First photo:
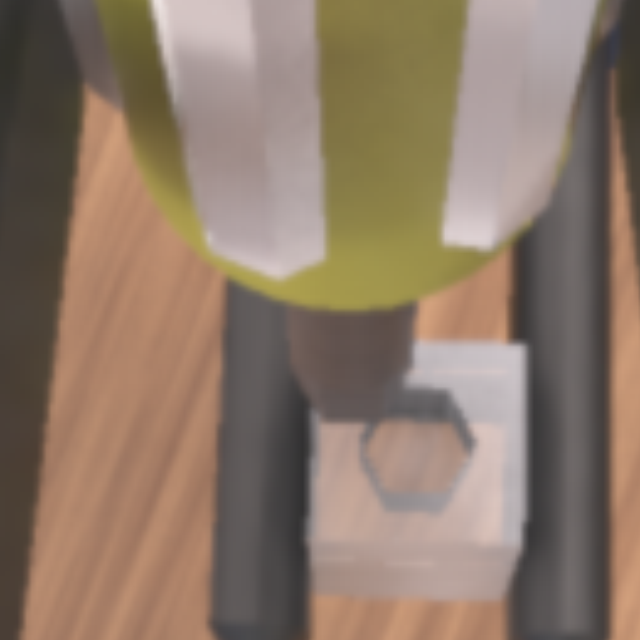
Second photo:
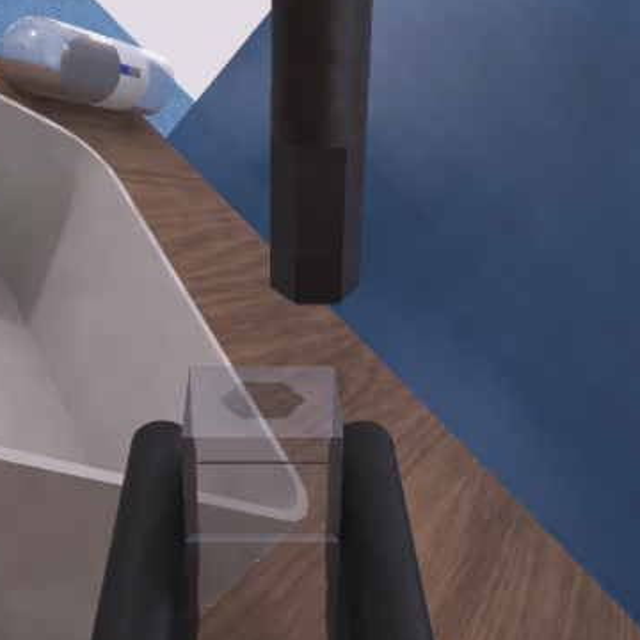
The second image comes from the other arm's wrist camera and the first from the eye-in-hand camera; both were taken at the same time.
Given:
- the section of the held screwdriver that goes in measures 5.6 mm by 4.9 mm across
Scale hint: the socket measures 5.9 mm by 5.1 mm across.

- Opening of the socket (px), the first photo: [417, 439]
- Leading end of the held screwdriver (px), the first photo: [352, 370]
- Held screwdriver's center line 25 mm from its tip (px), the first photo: [351, 250]
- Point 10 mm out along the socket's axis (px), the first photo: [421, 403]
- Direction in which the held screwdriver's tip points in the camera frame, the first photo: [-0.01, 0.41, 0.91]
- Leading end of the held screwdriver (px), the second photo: [314, 291]
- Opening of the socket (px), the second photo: [262, 399]
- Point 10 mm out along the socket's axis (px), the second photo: [262, 263]
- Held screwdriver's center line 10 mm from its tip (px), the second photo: [318, 134]
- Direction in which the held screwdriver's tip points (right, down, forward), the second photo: [0.00, 0.87, 0.49]
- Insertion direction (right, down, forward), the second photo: [0.00, 0.87, 0.49]
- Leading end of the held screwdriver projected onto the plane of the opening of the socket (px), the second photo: [311, 411]
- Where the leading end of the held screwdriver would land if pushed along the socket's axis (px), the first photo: [352, 404]

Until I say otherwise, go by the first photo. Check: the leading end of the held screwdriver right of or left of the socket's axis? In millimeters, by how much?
3 mm left

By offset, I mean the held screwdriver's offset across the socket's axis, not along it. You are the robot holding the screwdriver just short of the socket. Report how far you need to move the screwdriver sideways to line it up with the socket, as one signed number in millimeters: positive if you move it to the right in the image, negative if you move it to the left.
+3 mm

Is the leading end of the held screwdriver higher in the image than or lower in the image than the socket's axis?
Higher

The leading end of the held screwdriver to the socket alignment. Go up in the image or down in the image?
Down

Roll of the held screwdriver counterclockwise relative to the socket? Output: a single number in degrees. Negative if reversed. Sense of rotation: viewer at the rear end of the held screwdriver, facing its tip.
2
